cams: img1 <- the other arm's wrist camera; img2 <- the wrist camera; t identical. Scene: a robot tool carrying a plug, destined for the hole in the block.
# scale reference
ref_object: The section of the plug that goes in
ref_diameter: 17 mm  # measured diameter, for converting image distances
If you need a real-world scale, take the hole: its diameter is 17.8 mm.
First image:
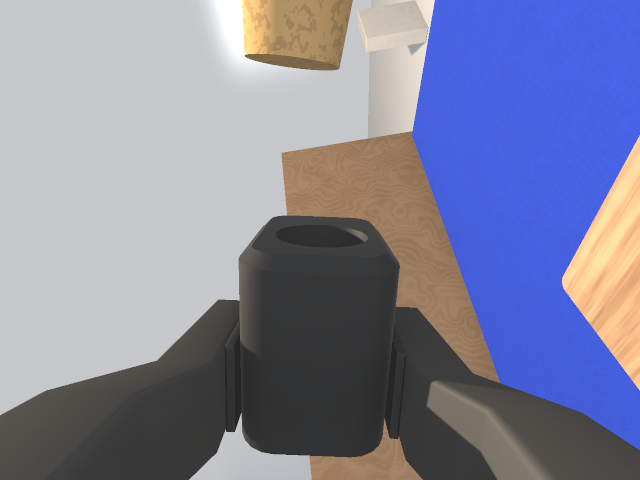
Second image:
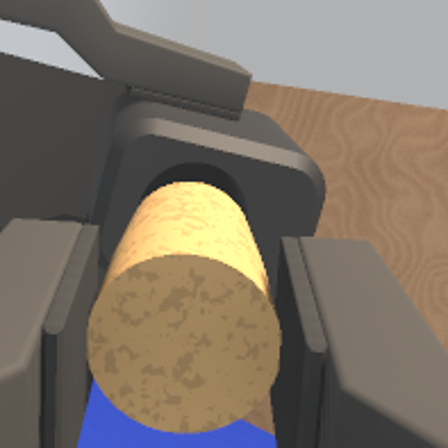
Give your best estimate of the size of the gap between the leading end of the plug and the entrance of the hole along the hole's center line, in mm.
28.9 mm

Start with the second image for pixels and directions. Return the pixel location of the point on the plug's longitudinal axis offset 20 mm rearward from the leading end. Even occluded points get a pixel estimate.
(184, 319)

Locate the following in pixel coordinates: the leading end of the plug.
(189, 239)

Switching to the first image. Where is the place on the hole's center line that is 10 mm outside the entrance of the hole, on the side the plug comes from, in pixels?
(323, 182)

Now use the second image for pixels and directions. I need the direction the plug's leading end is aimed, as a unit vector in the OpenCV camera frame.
[0.05, -0.19, 0.98]

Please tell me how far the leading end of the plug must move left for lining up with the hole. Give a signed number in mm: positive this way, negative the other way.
-1.4

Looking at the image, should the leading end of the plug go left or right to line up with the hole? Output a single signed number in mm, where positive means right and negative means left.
+1.4

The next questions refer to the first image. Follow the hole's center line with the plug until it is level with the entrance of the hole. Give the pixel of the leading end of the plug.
(289, 239)

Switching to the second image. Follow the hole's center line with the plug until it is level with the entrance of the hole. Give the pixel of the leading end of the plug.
(172, 176)

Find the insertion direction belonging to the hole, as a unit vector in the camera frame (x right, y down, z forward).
[-0.06, -0.15, 0.99]

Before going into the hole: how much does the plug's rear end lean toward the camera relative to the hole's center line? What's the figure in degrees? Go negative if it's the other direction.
-1

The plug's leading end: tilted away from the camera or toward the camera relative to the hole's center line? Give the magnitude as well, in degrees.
toward, 1°

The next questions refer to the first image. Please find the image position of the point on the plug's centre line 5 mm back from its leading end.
(295, 26)

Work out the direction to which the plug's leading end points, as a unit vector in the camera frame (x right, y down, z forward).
[-0.11, 0.93, 0.34]

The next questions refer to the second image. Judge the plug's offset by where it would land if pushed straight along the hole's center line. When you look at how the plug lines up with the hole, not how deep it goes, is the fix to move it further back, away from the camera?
Yes

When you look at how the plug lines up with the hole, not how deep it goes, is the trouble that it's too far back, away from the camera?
No

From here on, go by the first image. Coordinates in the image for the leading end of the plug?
(292, 62)

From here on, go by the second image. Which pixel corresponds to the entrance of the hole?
(192, 216)

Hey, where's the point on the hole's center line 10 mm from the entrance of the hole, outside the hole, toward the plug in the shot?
(199, 238)

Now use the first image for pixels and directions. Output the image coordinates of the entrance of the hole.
(321, 234)

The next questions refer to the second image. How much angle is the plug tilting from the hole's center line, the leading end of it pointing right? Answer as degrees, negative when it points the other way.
+7

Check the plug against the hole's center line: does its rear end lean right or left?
left

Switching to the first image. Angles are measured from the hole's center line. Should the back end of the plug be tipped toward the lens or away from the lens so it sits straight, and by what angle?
Away from the lens, 6°

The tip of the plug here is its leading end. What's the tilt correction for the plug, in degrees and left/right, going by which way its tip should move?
4° right

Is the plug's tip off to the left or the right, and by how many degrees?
The left, 4°
